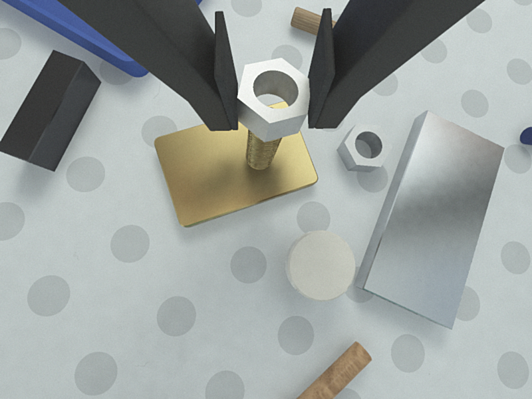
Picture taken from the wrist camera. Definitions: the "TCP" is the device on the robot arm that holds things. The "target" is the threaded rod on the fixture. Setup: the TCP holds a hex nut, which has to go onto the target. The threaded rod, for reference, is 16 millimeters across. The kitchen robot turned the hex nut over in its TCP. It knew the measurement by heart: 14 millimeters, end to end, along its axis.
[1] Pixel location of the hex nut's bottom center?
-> (270, 111)

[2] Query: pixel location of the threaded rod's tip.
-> (268, 123)

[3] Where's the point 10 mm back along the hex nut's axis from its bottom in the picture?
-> (274, 95)

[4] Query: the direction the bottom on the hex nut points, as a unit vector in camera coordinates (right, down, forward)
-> [-0.14, 0.30, 0.94]

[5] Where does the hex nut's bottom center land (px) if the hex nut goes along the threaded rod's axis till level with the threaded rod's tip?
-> (269, 114)

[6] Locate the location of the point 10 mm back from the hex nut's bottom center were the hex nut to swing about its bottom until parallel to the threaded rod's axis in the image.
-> (273, 99)

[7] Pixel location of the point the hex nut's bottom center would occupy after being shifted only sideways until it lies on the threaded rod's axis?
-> (268, 120)

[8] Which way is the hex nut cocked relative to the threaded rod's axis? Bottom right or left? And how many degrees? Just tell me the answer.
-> 0°

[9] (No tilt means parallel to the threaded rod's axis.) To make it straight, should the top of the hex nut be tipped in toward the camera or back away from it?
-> It should be tipped 9 degrees in toward the camera.

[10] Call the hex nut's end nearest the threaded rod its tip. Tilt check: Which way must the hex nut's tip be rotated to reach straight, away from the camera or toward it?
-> The tip must be rotated 9° away from the camera.

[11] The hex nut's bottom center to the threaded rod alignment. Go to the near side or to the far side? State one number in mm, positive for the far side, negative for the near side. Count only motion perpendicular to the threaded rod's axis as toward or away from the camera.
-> -4.2
